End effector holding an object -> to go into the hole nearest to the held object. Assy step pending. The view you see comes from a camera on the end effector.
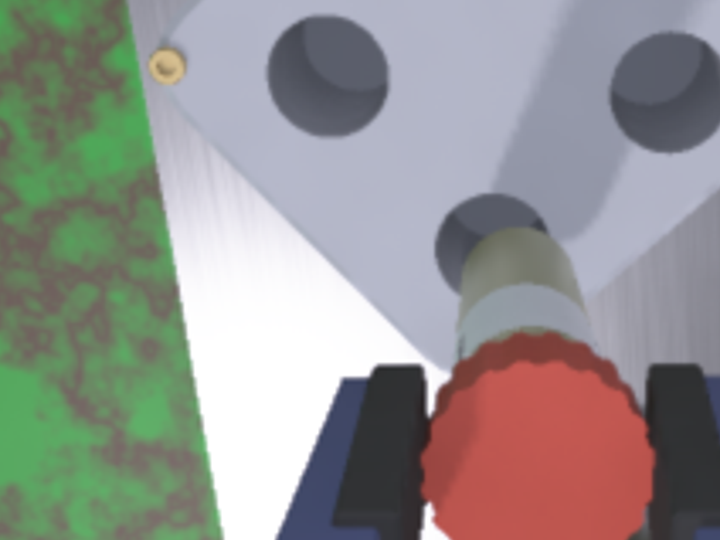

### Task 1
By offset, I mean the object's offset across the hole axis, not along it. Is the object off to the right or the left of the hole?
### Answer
It's off to the right.

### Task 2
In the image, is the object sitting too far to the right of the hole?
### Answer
Yes

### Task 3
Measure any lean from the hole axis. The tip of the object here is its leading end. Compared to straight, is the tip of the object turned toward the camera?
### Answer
No
